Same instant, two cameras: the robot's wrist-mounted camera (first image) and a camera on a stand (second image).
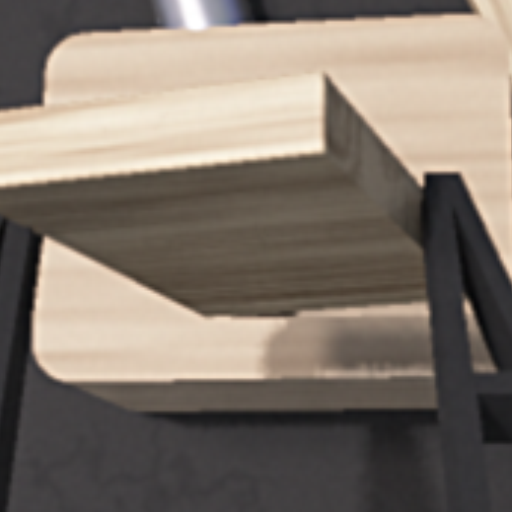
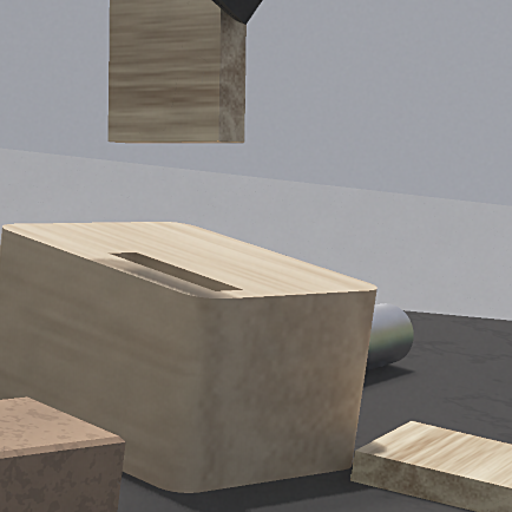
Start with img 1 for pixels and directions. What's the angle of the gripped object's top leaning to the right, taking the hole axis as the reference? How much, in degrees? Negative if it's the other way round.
-11
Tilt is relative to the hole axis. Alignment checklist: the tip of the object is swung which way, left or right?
right
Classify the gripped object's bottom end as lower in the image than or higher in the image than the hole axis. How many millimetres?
lower, 4.4 mm
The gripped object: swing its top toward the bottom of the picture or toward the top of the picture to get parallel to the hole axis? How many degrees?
down, 2°
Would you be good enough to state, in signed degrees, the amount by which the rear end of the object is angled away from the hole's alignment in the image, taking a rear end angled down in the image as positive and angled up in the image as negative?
-2°
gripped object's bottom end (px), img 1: (335, 281)
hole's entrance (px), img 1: (352, 289)
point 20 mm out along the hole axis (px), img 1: (337, 259)
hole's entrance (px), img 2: (174, 271)
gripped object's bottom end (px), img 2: (175, 142)
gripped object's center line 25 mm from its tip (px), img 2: (176, 20)
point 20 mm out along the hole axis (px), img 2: (186, 177)
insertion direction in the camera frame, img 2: [-0.16, 0.97, 0.20]
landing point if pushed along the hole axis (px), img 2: (159, 272)
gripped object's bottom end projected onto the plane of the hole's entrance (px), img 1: (355, 319)
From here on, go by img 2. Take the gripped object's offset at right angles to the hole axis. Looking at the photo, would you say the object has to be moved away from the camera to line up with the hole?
Yes
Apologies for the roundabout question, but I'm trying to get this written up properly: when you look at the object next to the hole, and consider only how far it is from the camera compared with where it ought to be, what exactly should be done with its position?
Move it farther from the camera
